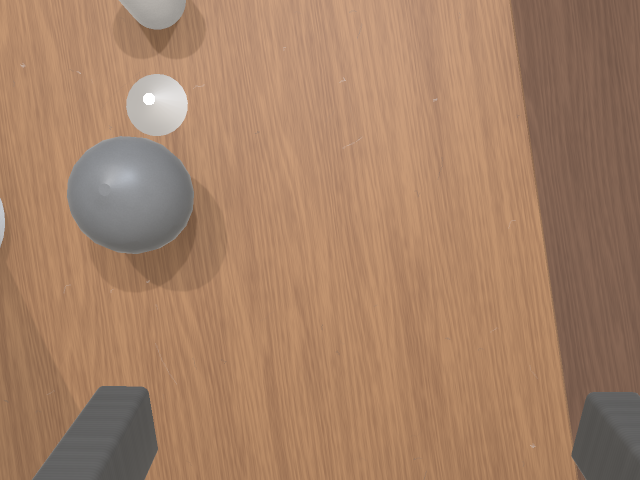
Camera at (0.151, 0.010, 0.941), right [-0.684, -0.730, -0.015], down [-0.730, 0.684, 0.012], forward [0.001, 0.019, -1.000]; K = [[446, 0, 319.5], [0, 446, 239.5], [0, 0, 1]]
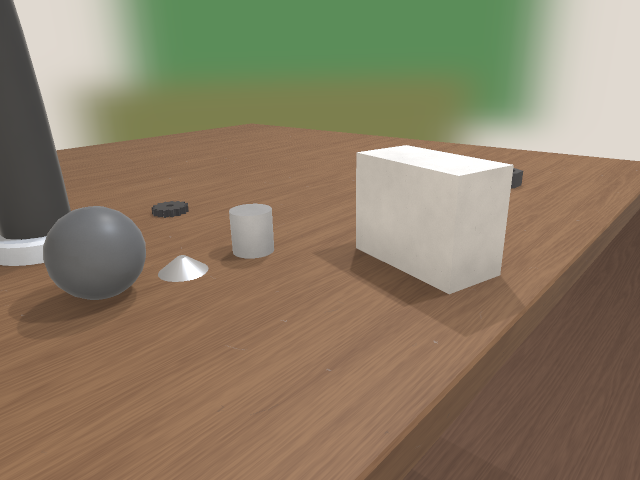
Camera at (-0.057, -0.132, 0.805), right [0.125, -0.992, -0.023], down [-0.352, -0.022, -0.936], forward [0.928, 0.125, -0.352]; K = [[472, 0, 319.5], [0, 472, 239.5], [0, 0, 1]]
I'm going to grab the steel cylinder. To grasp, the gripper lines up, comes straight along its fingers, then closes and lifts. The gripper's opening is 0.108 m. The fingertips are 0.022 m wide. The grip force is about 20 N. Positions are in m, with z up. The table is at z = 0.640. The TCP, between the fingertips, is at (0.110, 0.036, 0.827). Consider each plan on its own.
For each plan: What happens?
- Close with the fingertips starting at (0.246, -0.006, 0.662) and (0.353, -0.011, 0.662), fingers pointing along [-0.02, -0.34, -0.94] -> A finger hits the steel cylinder on the way in.
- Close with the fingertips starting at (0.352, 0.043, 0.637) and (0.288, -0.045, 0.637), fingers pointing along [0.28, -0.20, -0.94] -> A finger hits the table on the way in.
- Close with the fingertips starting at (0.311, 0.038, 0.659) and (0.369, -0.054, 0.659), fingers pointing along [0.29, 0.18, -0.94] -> It's held firmly, and lifts cleanly.
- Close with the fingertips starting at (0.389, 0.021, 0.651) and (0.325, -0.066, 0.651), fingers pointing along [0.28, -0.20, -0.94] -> It's held firmly, and lifts cleanly.
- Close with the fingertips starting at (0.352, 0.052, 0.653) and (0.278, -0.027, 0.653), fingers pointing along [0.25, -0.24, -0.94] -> The fingers miss it, and close on air.
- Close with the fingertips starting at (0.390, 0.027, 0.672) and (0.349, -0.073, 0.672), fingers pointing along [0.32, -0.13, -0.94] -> It slips out as the fingers close.
